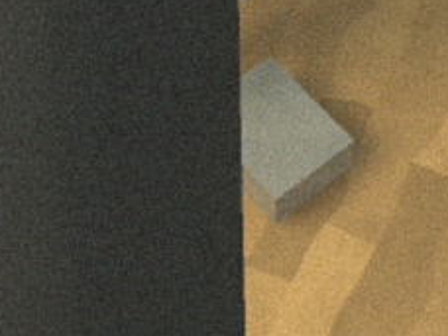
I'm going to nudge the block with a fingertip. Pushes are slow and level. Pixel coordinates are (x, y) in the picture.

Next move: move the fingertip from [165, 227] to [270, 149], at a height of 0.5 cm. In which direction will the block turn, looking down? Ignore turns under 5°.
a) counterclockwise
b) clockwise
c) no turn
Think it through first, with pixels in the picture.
In the picture, it goes mostly right.
The center of mass is at [272, 139]. Projected to the push's height, it's at [272, 147].
The push's line passes through the center of mass.
Pushing right, through the center of mass, slides it with almost no turn.
Answer: c
